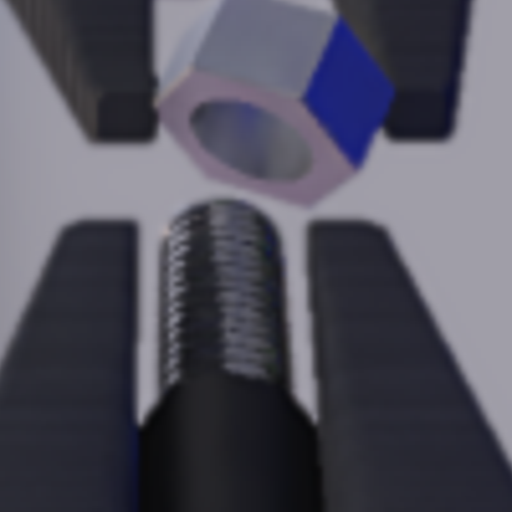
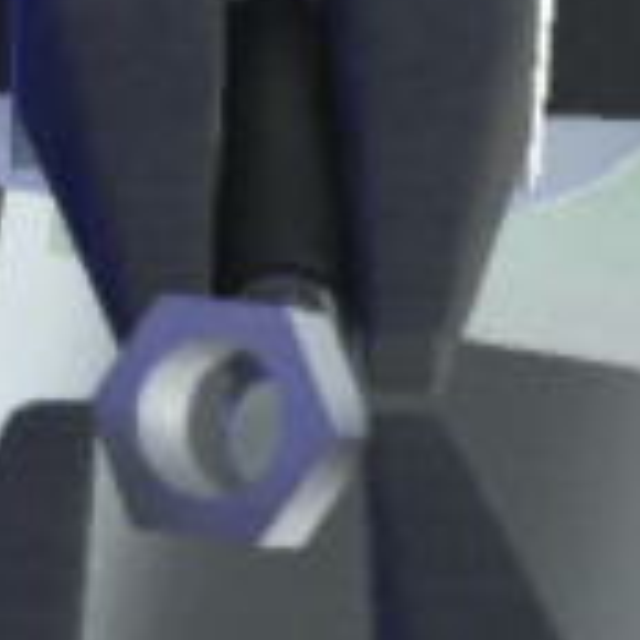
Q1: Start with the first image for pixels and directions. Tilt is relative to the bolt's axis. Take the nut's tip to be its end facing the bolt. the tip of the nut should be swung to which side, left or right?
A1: right
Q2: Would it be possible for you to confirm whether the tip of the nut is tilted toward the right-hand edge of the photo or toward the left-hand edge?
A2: It is tilted toward the left-hand edge.
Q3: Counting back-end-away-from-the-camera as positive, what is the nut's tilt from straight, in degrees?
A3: -24 degrees
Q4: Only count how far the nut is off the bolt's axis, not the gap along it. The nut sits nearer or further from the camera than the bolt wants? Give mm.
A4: Nearer, 3.5 mm.
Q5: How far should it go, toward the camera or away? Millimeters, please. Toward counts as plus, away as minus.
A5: -3.5 mm
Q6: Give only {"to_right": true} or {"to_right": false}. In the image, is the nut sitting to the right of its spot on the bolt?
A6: {"to_right": true}
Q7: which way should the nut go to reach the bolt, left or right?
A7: left
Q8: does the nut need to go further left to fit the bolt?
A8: yes
